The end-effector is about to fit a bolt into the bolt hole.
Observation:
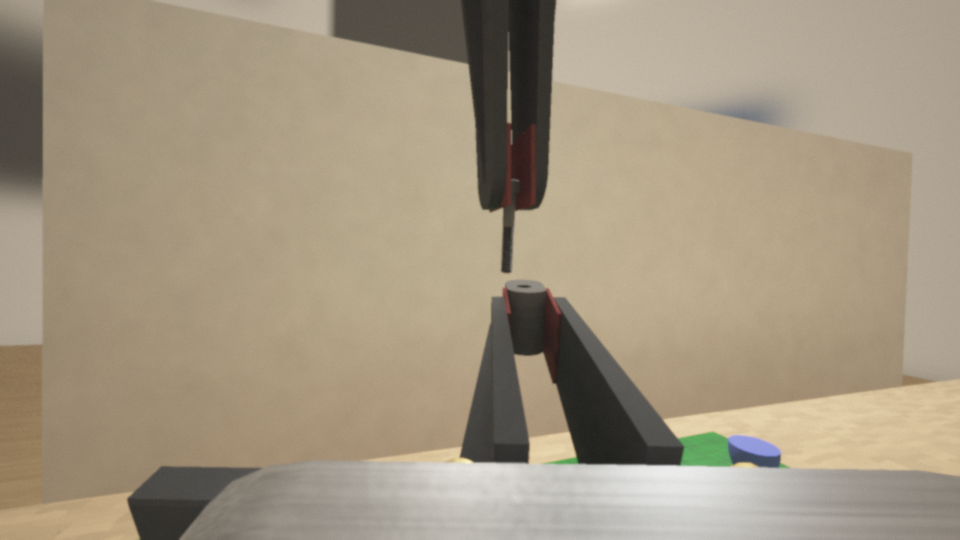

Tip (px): (506, 271)
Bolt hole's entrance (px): (523, 286)
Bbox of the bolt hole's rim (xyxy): [516, 284, 531, 287]
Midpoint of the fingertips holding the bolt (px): (510, 209)
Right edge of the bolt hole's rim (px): (531, 286)
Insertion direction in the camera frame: [-0.01, 0.99, 0.16]
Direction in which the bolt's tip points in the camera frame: [-0.02, 0.95, 0.33]
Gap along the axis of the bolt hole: 5 mm
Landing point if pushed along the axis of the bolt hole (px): (506, 287)
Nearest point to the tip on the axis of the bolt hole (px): (524, 270)

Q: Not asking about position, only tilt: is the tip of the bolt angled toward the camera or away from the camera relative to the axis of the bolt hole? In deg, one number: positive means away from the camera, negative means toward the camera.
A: 9.6

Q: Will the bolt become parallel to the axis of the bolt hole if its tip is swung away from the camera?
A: No

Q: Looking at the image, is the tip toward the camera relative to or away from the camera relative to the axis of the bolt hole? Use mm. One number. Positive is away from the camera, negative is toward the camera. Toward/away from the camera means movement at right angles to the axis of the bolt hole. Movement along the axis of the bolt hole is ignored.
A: -2
